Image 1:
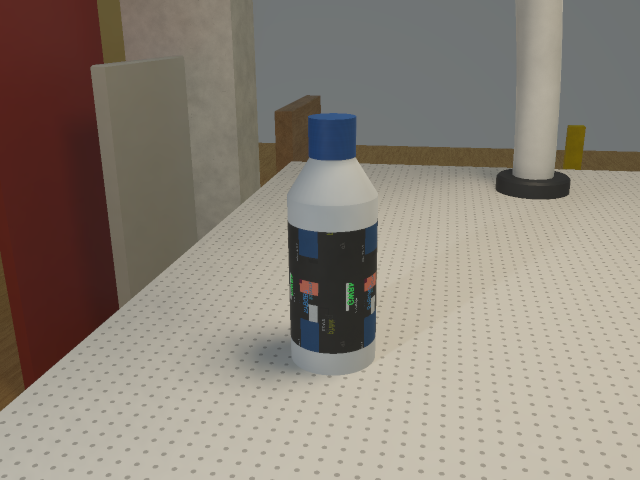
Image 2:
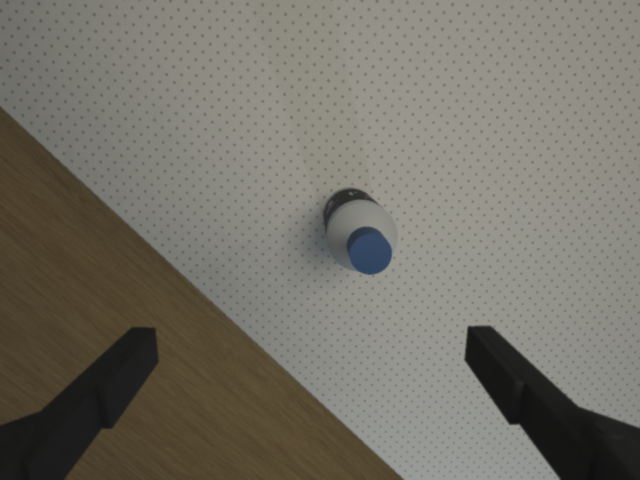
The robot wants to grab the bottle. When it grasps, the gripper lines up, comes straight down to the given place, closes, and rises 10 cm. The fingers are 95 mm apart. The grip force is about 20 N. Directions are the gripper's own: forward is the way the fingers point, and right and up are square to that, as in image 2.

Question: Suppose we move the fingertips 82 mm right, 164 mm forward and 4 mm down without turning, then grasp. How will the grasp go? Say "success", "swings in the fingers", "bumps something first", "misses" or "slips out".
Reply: bumps something first

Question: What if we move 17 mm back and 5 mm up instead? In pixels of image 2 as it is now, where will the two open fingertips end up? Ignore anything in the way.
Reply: [132, 359] and [489, 357]

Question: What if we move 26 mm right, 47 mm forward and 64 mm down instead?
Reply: [265, 419] and [469, 417]

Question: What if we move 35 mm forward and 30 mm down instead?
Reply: [196, 368] and [427, 367]

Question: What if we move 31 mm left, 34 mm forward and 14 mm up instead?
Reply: [104, 268] and [354, 267]

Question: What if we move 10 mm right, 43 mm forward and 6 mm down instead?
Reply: [222, 307] and [449, 306]

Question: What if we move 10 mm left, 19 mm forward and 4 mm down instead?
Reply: [151, 327] and [416, 326]

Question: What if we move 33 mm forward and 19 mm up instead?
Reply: [186, 254] and [437, 253]
